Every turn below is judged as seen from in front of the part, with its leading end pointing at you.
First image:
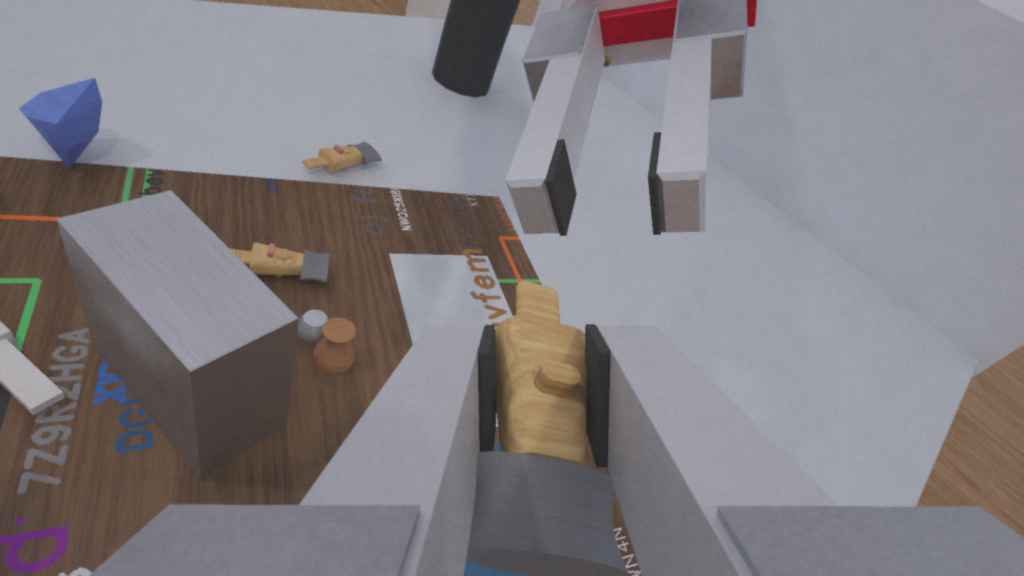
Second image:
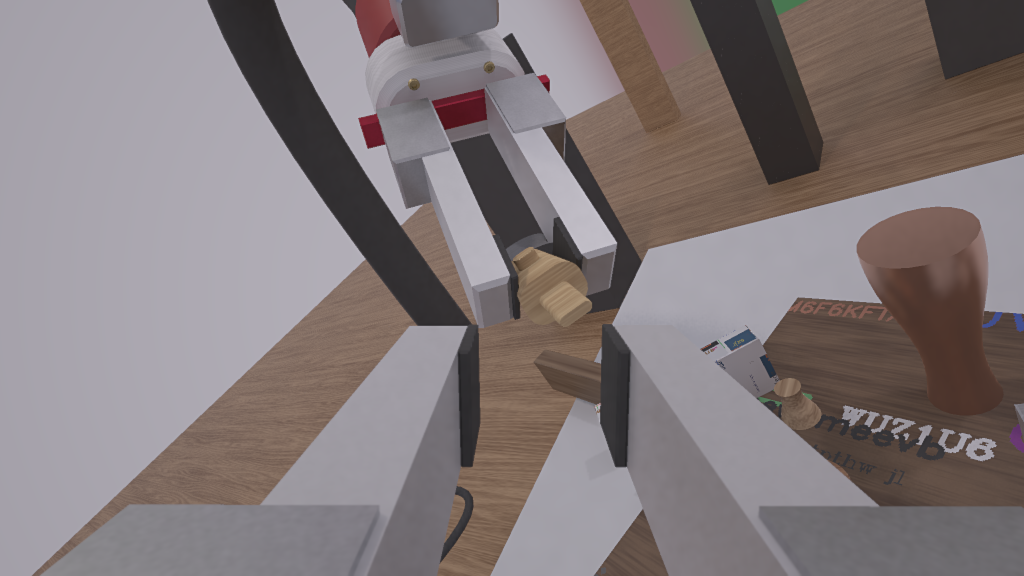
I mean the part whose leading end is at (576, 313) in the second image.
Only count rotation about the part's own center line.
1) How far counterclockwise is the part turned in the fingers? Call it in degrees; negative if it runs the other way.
20

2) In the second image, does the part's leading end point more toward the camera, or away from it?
toward
